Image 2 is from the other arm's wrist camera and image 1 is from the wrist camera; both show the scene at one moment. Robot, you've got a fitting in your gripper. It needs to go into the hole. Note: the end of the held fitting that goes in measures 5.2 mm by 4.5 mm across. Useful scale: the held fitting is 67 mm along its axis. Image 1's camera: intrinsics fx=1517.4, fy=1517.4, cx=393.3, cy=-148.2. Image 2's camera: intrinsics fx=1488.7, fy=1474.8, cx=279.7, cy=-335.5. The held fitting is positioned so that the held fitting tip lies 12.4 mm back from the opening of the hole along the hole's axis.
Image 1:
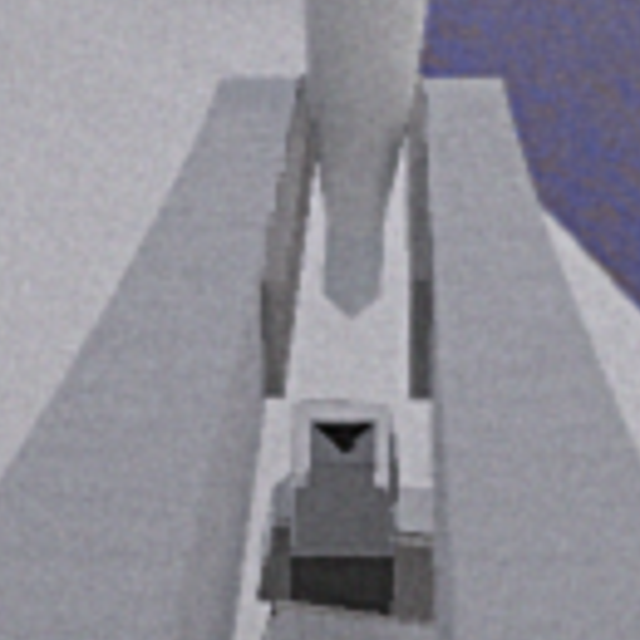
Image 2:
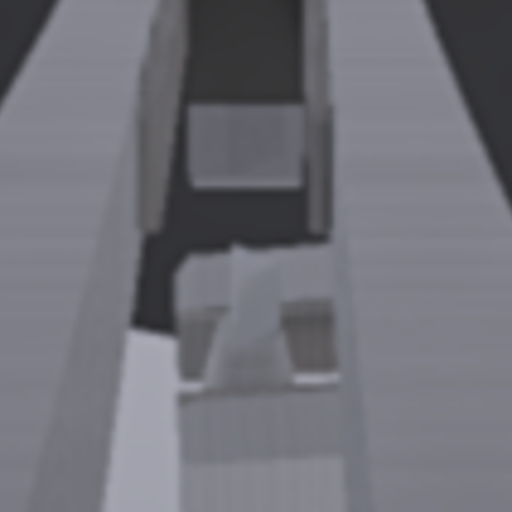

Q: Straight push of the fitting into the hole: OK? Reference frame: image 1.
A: No. Roll the fitting 4° counterclockwise, as seen from its rear end. Then push it straight in.
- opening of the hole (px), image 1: (345, 431)
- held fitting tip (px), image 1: (351, 304)
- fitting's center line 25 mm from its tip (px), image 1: (363, 32)
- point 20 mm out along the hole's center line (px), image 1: (353, 223)
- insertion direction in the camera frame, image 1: [-0.04, 0.98, 0.21]
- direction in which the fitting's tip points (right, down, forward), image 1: [-0.04, 0.98, 0.21]
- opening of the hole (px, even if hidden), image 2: (247, 155)
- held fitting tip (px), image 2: (248, 263)
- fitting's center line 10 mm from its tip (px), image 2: (249, 345)
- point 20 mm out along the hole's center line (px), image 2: (249, 325)
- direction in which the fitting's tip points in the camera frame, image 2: [0.00, -0.94, -0.35]
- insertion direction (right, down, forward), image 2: [0.00, -0.94, -0.35]
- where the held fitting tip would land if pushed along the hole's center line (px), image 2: (247, 156)
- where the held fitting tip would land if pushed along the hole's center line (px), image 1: (346, 431)
